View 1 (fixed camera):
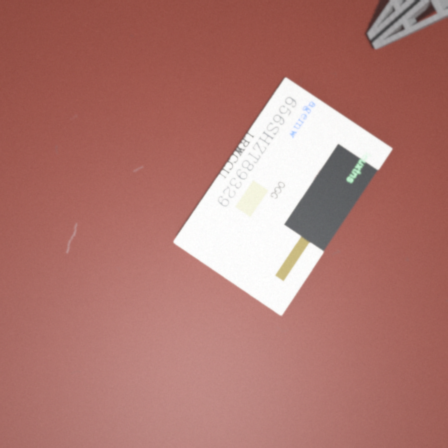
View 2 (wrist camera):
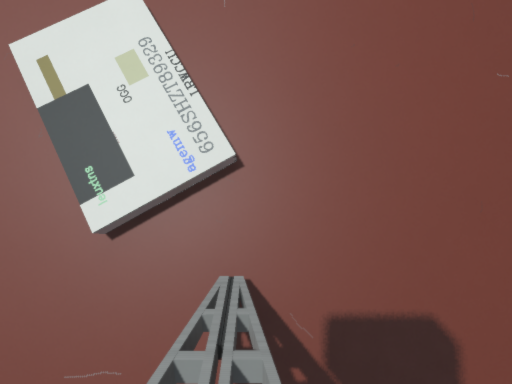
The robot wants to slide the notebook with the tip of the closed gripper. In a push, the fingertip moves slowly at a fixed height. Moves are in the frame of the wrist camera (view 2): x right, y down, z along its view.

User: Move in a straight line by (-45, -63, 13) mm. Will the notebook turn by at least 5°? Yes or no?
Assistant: No

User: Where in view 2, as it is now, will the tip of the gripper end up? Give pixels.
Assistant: (155, 162)

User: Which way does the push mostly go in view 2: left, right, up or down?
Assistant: up

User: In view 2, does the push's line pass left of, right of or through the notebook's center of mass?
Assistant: Through it
